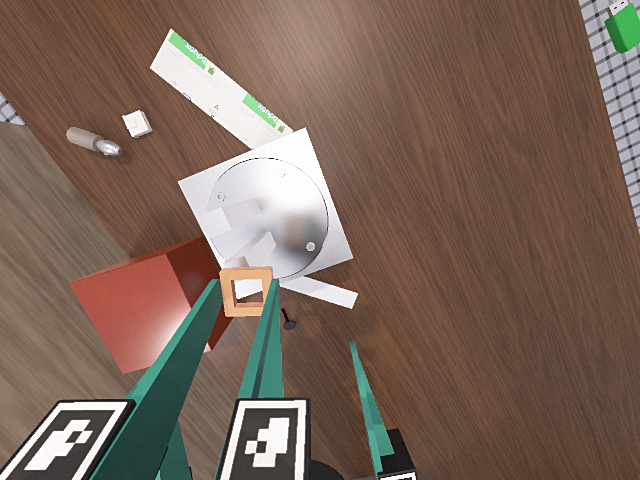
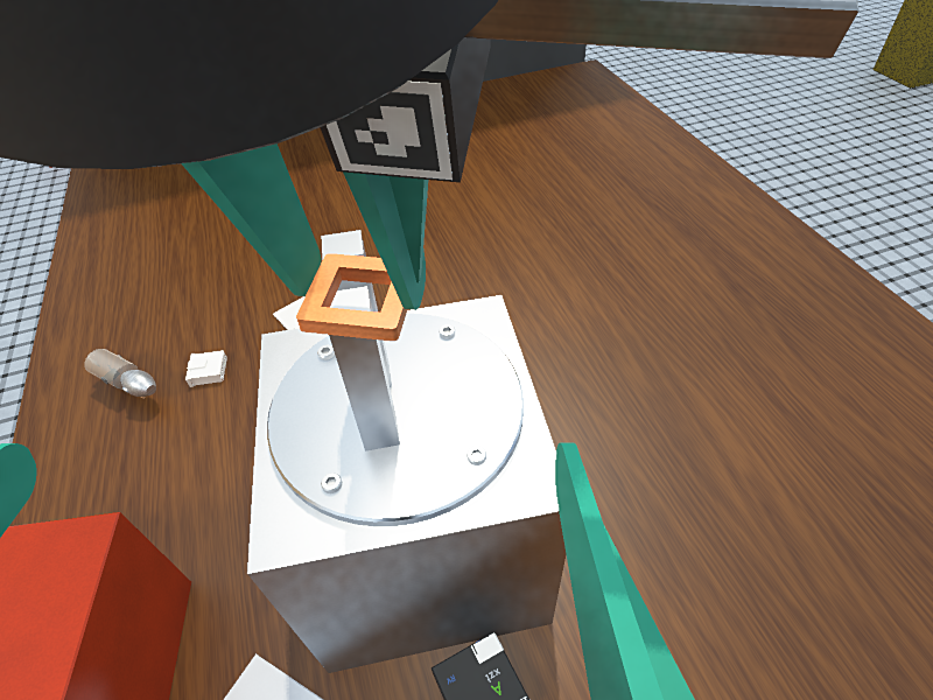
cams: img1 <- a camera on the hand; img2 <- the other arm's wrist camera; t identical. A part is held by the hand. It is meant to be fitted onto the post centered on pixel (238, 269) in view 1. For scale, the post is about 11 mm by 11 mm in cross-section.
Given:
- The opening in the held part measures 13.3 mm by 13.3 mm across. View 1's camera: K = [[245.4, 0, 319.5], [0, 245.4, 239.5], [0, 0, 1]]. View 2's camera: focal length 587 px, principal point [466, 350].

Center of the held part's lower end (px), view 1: [250, 289]
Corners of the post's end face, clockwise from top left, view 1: [223, 263], [244, 255], [254, 276], [233, 283]
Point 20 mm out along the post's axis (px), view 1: [221, 288]
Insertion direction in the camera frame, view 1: [0.02, -0.24, 0.97]
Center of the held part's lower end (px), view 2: [361, 302]
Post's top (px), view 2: [346, 304]
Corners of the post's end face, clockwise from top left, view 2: [323, 293], [367, 286], [370, 315], [325, 323]
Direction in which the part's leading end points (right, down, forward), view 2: [0.01, 0.66, 0.75]
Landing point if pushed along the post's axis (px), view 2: [367, 325]
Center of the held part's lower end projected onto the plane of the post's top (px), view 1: [254, 282]
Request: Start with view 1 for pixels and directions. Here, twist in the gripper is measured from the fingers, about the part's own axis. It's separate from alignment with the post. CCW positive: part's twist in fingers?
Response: +2°
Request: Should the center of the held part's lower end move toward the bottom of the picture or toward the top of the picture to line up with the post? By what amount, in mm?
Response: 6 mm up
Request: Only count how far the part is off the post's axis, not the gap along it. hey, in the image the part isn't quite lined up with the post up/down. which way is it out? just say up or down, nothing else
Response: down
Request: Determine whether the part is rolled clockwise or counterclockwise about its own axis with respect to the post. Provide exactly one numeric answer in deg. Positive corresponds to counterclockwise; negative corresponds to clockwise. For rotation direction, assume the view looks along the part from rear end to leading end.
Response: -20
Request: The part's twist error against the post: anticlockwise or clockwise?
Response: The twist error is clockwise.
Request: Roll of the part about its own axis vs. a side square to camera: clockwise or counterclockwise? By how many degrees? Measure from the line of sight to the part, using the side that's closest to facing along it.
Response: 33° counterclockwise
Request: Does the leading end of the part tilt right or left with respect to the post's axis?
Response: Left
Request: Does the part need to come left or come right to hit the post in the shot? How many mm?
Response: Left, 7 mm
